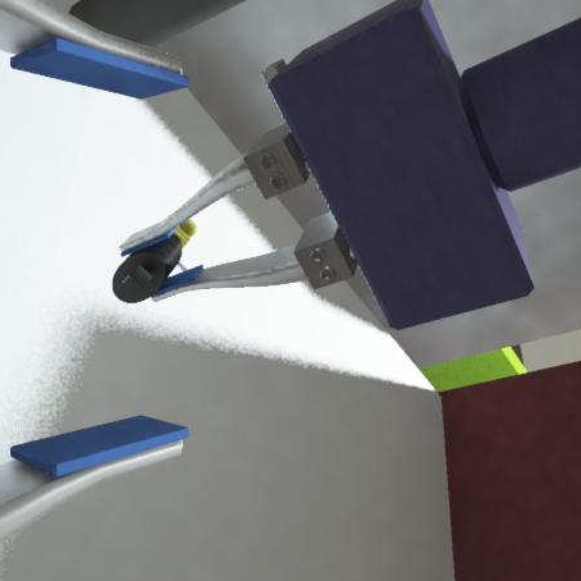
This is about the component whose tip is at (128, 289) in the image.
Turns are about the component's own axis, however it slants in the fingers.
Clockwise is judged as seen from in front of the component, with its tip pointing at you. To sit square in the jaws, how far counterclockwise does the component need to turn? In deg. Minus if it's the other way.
-18

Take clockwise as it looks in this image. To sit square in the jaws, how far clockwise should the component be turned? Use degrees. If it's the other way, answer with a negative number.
18

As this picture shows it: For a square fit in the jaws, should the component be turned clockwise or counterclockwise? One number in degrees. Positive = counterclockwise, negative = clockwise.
-18
